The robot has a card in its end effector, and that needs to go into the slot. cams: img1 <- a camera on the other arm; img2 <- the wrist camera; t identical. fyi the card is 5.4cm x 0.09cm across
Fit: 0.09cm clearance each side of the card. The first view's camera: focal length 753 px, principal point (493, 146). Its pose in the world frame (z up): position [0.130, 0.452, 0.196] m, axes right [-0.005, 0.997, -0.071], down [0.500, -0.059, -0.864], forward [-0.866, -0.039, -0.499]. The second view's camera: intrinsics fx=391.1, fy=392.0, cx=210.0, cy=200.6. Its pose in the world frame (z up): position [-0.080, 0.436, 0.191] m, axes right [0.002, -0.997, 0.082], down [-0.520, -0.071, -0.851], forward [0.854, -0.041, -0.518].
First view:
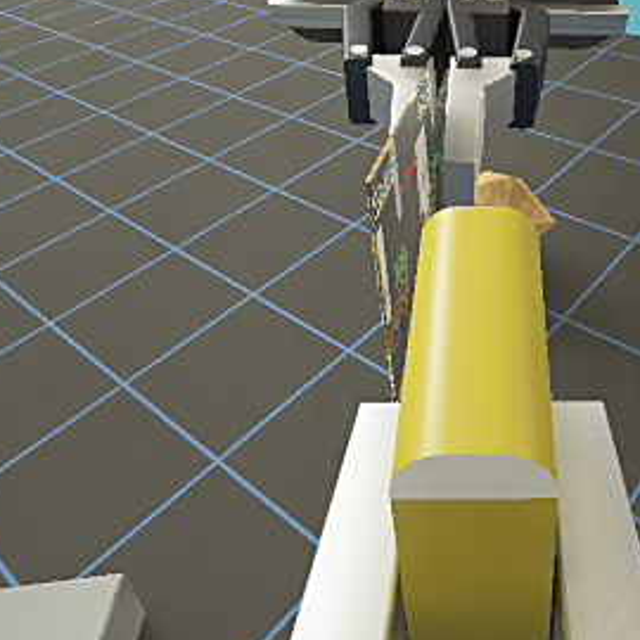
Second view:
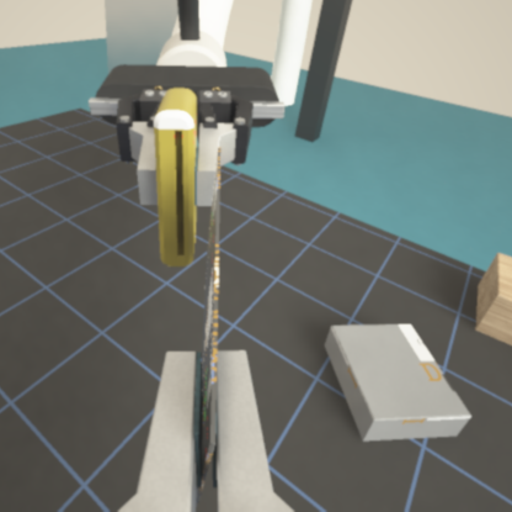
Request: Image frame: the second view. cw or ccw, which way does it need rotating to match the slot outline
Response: ccw
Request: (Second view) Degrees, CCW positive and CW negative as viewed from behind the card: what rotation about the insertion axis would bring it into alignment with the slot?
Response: 3°
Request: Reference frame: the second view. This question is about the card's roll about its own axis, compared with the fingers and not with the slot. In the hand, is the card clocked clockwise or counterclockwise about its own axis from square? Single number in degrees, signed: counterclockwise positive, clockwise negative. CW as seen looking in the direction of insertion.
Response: -5
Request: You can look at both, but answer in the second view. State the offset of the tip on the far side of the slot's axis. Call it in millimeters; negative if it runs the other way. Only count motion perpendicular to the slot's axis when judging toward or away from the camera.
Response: -2
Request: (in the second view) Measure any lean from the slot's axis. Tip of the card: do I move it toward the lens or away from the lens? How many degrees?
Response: Away from the lens, 15°
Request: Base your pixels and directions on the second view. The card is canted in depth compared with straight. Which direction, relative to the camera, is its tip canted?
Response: Toward the camera
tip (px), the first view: (387, 345)
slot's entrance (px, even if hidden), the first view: (471, 387)
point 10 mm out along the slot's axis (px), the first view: (473, 336)
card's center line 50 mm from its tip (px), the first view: (425, 217)
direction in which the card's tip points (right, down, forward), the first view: [-0.03, 0.30, -0.95]
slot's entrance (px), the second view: (179, 199)
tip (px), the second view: (212, 205)
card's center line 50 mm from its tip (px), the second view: (208, 327)
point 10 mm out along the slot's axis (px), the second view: (178, 212)
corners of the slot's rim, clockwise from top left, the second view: (174, 130), (182, 131), (184, 256), (177, 256)
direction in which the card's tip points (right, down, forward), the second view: [0.03, -0.69, 0.72]
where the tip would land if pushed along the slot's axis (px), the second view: (212, 196)
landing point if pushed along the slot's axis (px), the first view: (382, 382)
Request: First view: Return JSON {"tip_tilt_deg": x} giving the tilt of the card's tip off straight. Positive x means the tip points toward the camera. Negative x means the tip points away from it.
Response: {"tip_tilt_deg": 14}
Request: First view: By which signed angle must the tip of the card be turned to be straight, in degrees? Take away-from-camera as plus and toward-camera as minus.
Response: +14°
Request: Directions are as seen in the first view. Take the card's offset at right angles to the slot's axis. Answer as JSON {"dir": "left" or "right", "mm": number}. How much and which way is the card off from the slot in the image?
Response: {"dir": "left", "mm": 13}
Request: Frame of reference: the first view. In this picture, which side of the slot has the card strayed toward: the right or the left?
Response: It has strayed toward the left.
